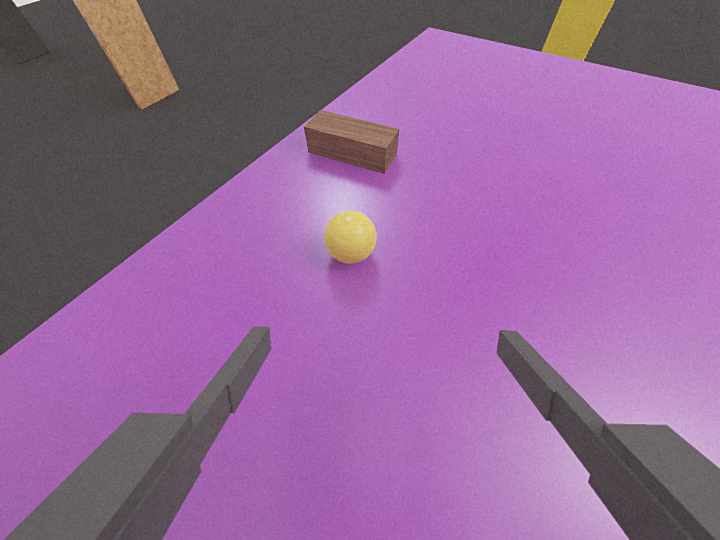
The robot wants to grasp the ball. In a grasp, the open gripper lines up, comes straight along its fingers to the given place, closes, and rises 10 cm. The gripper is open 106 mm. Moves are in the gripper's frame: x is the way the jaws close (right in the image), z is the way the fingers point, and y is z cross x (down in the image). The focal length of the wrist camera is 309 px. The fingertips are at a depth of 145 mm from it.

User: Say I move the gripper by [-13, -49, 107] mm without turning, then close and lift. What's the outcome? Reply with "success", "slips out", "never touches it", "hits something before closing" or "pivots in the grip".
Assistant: never touches it
